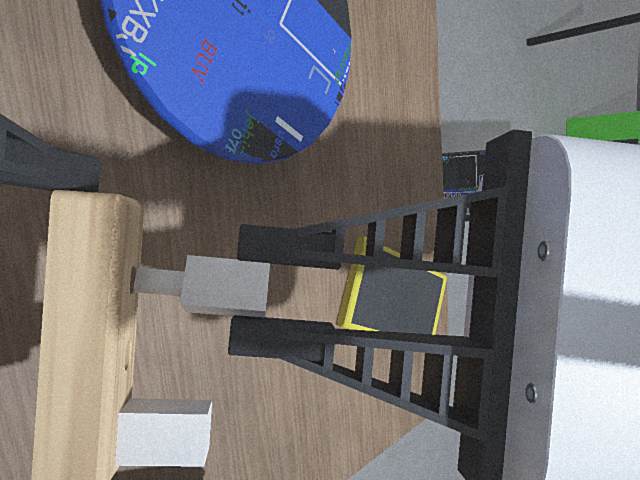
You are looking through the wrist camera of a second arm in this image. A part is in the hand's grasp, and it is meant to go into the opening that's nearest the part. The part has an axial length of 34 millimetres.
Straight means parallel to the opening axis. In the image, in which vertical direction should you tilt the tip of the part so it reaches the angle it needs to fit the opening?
Down
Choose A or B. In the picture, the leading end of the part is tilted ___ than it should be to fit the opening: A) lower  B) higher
B
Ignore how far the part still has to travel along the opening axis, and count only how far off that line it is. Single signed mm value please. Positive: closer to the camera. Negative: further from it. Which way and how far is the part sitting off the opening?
-2.6
